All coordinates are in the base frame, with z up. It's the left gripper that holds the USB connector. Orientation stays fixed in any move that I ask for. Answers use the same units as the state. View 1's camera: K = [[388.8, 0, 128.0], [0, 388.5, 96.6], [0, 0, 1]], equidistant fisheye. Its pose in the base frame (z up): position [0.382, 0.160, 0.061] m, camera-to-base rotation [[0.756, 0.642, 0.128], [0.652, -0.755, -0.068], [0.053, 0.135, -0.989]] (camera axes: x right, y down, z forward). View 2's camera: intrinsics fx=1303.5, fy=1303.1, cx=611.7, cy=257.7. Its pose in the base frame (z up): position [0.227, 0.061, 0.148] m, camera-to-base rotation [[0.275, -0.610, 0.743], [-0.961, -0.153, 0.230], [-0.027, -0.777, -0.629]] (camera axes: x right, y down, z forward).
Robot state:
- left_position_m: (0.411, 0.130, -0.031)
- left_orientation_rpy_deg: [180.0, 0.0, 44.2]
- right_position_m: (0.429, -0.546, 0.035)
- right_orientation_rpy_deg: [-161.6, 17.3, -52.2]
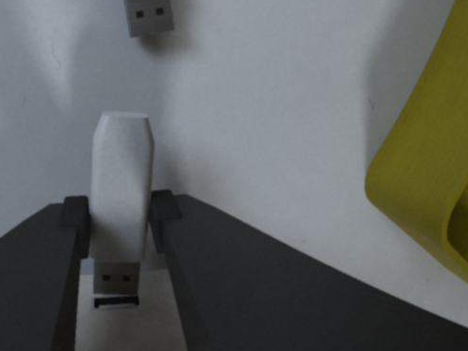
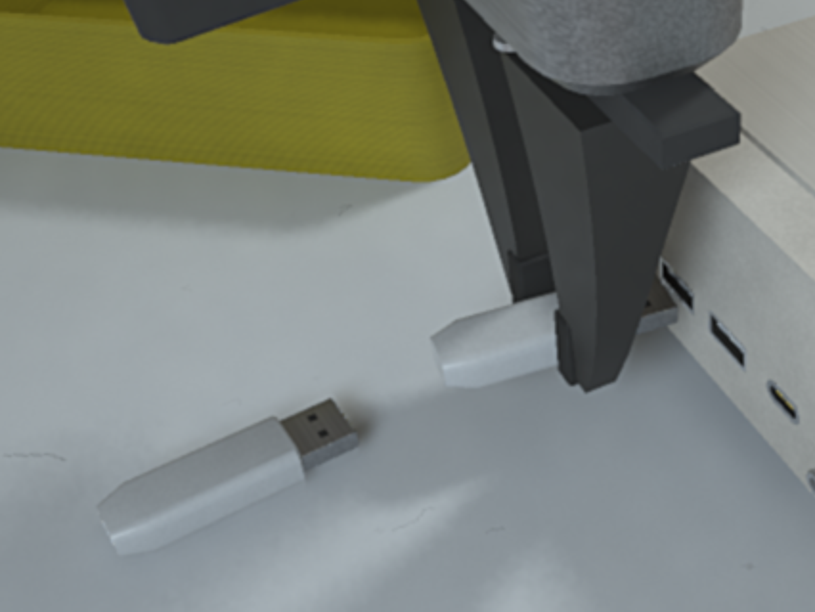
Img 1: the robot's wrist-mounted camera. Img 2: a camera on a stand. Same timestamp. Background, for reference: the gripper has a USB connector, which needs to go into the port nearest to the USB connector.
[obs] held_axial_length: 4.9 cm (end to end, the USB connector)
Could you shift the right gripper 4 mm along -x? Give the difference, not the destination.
(-0.004, 0.000, 0.000)
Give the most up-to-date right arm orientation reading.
[-161.6, 17.3, -52.2]
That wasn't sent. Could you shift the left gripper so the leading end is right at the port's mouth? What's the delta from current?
(0.002, -0.002, 0.002)
